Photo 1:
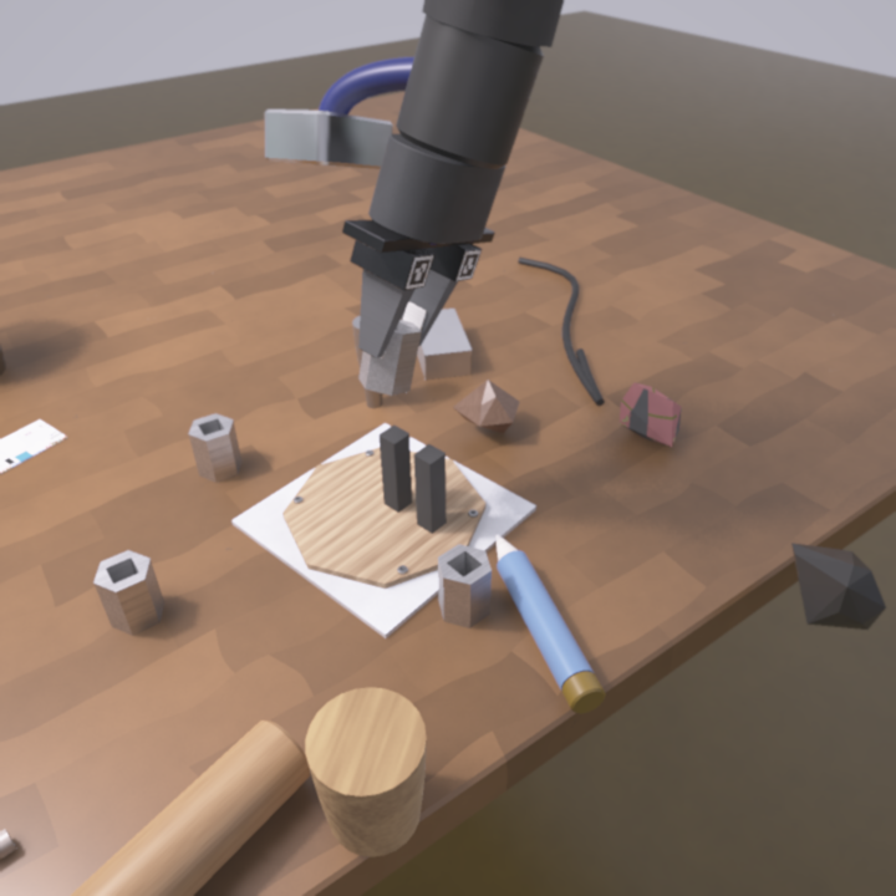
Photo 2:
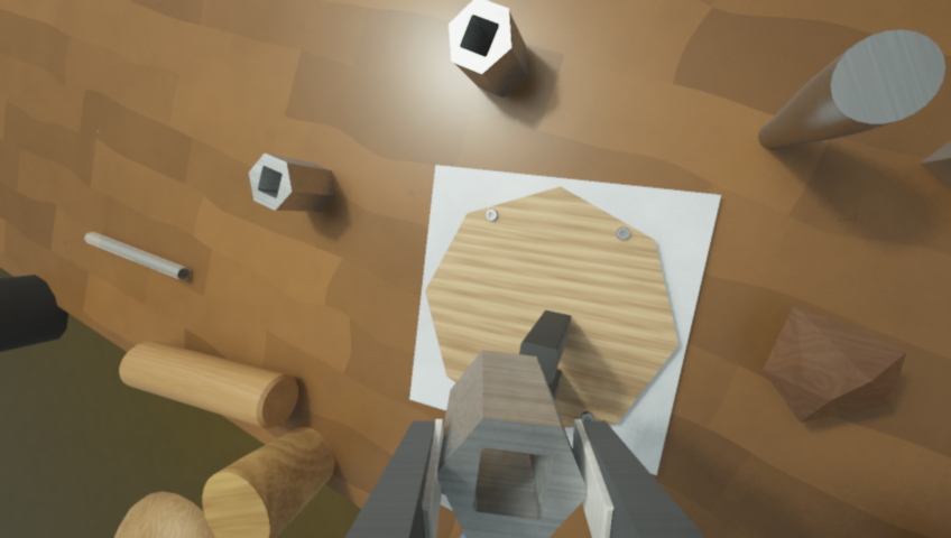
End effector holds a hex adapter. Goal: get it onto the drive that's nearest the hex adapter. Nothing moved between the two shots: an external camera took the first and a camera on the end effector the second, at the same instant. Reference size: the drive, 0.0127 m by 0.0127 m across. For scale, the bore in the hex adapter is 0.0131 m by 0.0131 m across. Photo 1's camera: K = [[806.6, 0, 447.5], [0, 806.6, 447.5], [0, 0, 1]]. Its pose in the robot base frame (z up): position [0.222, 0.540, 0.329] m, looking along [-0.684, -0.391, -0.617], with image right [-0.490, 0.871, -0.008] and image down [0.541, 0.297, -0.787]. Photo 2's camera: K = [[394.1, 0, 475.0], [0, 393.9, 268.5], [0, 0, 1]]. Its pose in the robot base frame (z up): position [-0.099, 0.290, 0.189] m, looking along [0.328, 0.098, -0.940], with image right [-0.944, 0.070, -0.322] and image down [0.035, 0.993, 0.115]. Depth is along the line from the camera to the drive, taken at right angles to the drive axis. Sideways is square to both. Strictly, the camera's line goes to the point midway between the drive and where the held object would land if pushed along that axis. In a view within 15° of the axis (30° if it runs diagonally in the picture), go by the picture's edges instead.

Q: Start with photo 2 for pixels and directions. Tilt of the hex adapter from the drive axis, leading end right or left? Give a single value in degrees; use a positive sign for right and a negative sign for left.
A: -17
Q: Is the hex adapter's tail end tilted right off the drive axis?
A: Yes
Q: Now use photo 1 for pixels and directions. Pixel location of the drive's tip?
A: (394,434)
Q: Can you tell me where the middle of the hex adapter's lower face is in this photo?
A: (384,385)
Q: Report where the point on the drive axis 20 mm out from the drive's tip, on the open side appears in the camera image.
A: (392,404)
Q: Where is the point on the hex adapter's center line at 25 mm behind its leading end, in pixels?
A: (392,340)
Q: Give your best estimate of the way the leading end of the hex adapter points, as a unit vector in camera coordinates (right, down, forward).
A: [-0.20, 0.89, 0.40]
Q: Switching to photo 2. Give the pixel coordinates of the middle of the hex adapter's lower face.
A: (502,396)
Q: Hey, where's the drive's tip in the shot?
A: (536,362)
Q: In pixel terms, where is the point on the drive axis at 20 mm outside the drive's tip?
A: (524,385)
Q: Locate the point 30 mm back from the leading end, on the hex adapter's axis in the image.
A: (511,471)
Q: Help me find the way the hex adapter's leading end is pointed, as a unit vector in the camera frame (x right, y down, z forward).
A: [0.02, -0.16, 0.99]
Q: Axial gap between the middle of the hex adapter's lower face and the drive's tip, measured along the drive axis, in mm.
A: 33 mm
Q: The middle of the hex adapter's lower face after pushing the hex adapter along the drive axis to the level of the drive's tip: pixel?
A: (527,355)
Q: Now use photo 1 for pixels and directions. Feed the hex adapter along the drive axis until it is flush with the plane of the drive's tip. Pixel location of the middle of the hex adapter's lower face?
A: (387,435)
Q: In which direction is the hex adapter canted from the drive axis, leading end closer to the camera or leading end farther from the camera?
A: Closer
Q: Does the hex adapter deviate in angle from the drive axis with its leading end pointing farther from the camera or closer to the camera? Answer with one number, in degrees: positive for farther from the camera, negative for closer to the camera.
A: -13
